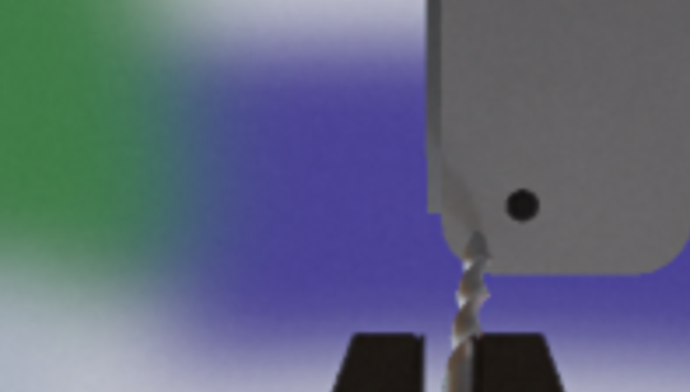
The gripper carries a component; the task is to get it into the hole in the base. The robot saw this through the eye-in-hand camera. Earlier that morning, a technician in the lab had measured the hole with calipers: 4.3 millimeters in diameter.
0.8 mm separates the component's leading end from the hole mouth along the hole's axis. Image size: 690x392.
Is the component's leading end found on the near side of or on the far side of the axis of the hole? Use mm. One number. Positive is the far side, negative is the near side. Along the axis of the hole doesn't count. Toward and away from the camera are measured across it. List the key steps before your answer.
Leading end at [480, 244], hole at [522, 205]
Gap along the axis ≈ 0.8 mm
Pushed straight in, it lands at [480, 242]
Its miss has a component of 32.0 px to the far side
Scale that way ≈ 7.6 px/mm
Offset = 32.0 / 7.6 = 4.2 mm
Answer: 4.2

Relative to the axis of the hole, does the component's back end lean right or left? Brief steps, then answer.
Leading end at [480, 244]
30 mm back along its center line: [463, 365]
If it were straight, that would be at [486, 343]
The difference has a component of 25.2 px left
At about 9.54 px/mm, that's 25.2 / 9.54 = 2.6 mm
Its back end leans asin(2.6 / 30) = 5° that way, so its leading end points right
Answer: Left

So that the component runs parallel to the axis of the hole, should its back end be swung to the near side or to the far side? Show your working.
Leading end at [480, 244]
30 mm back along its center line: [463, 365]
If it were straight, that would be at [486, 343]
The difference has a component of 19.7 px to the far side
At about 8.73 px/mm, that's 19.7 / 8.73 = 2.3 mm
Its back end leans asin(2.3 / 30) = 4° that way, so its leading end points to the near side
Answer: Near side

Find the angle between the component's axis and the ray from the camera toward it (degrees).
25

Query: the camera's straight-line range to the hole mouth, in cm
18.1 cm

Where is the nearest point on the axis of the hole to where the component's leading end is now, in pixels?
[522, 207]
